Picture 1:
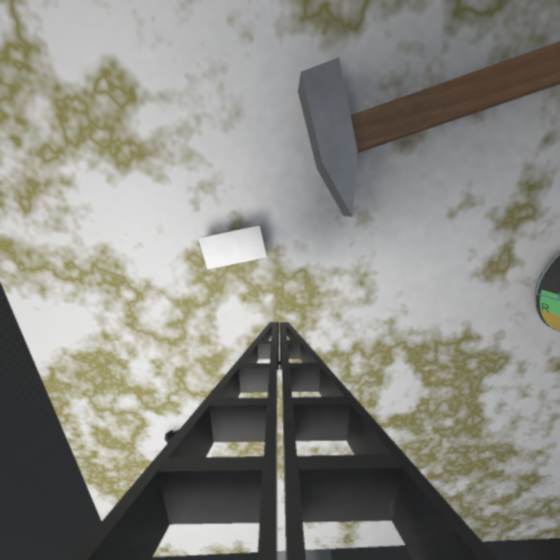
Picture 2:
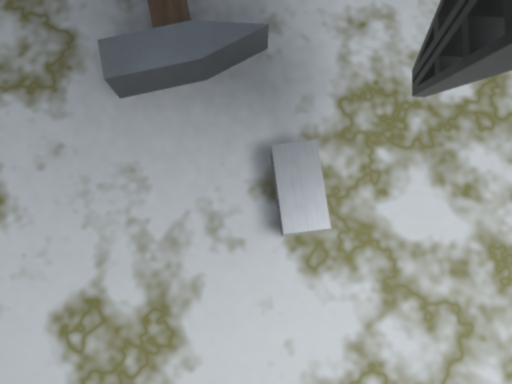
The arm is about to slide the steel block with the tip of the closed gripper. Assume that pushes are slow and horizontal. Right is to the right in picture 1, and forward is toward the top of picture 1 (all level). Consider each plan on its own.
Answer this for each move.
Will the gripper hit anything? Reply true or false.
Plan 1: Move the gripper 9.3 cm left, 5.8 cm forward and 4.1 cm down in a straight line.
false
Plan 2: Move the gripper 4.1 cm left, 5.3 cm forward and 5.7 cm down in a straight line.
true
